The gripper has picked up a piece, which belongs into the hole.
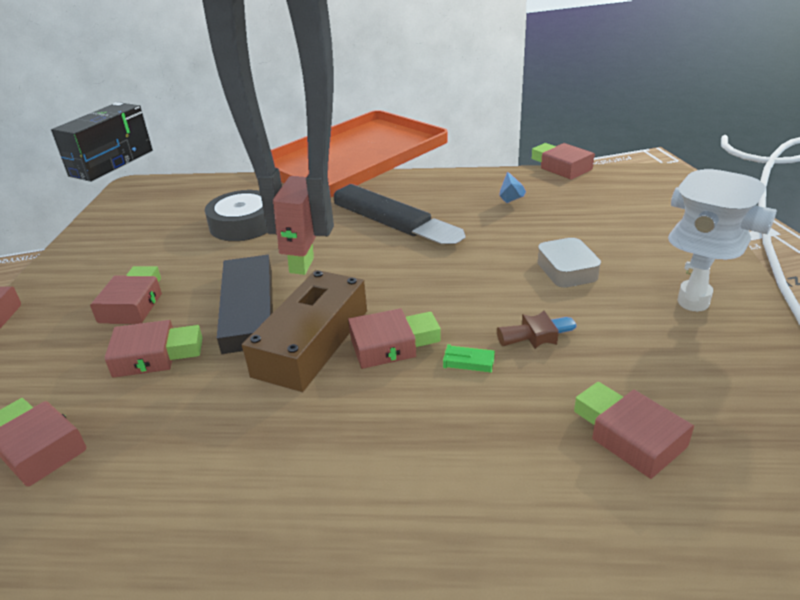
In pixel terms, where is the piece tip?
(301, 266)
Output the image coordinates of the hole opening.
(312, 295)
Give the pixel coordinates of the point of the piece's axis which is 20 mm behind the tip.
(299, 235)
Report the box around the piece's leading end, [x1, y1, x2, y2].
[289, 257, 313, 274]
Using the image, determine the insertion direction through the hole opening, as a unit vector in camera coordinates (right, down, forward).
[0.05, 0.82, 0.57]
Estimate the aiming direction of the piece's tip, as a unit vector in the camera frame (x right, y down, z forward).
[-0.03, 0.80, 0.60]
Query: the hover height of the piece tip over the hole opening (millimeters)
20.3
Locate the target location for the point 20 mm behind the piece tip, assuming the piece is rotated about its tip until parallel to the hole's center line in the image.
(296, 235)
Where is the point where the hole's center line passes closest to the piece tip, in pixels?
(307, 265)
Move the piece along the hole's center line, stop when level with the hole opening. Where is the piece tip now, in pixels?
(306, 295)
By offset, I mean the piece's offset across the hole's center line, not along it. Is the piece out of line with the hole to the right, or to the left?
left
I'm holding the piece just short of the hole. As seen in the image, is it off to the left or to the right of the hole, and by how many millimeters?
To the left, 3.6 mm
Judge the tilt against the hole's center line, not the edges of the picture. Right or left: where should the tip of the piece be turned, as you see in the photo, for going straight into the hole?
right
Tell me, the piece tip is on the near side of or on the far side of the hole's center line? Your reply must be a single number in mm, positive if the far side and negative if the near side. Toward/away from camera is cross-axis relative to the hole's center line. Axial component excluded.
0.9
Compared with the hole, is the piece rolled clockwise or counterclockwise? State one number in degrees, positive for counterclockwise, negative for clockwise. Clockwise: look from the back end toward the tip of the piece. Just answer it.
14
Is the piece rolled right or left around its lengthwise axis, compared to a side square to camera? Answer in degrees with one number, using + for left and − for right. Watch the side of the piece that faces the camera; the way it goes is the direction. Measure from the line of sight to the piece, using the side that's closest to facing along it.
19
